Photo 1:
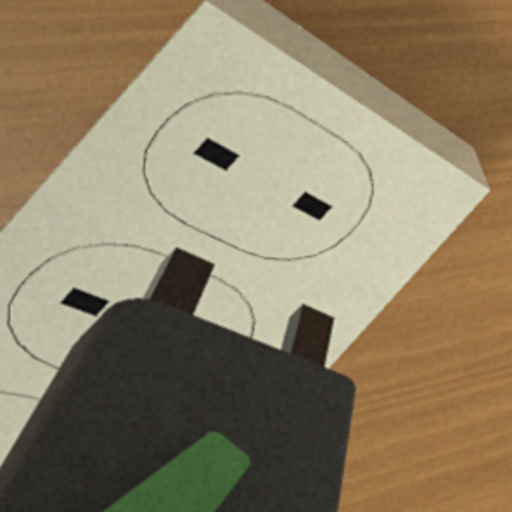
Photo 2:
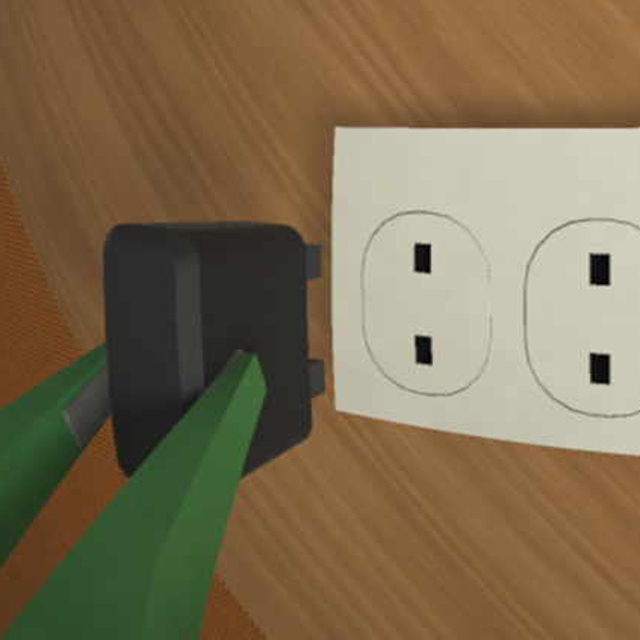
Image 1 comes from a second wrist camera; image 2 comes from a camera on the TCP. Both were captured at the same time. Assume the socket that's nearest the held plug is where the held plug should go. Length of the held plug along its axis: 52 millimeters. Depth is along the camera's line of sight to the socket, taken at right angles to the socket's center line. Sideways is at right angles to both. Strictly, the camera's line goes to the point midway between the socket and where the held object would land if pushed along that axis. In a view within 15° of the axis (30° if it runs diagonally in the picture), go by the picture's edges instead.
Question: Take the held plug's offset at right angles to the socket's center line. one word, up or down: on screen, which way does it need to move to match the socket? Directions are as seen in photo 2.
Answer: down

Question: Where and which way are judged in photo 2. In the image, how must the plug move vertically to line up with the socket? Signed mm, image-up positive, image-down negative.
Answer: -2 mm

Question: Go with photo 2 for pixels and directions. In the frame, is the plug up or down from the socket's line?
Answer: It's up from the line in the frame.

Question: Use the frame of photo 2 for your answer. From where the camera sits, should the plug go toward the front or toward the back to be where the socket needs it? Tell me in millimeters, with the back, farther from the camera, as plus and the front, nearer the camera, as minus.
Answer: +1 mm

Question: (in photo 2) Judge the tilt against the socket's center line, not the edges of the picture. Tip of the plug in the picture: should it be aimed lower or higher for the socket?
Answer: lower

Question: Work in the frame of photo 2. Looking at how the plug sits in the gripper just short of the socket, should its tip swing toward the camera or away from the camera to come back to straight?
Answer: Its tip should swing 10.6° toward the camera.

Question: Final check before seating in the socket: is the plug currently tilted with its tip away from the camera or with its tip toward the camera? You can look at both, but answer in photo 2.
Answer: It is tilted with its tip 10.6° away from the camera.
